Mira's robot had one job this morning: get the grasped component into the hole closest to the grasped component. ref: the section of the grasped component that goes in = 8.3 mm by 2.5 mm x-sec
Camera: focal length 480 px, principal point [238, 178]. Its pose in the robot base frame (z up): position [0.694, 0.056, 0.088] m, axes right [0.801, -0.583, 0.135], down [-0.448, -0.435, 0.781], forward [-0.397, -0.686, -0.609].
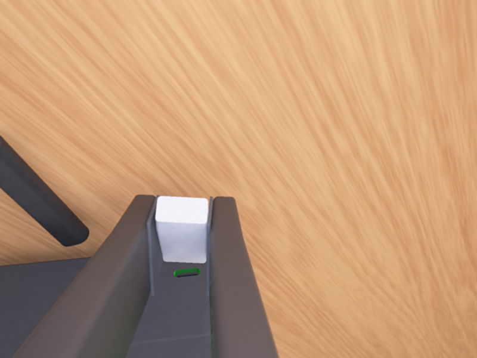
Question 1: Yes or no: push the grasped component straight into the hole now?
No. Tilt the grasped component's rear end 11.4 deg away from the camera, pivoting on its tip. Turn it 8.5 deg counterclockwise, as seen from its rear end. Move the grasped component 1 mm towards the camera. Then guide it straight in.

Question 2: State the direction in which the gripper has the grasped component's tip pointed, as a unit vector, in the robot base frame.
[-0.61, -0.76, -0.20]

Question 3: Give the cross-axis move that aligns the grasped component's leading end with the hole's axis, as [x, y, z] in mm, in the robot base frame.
[0.0, 0.0, 0.9]
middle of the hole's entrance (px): [187, 272]
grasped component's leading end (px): [185, 258]
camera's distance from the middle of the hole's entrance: 16.1 cm
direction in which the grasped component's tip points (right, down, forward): [-0.07, 0.45, 0.89]
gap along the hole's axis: 8 mm
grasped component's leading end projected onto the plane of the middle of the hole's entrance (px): [187, 270]
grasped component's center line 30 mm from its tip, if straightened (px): [180, 203]
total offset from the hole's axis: 1 mm
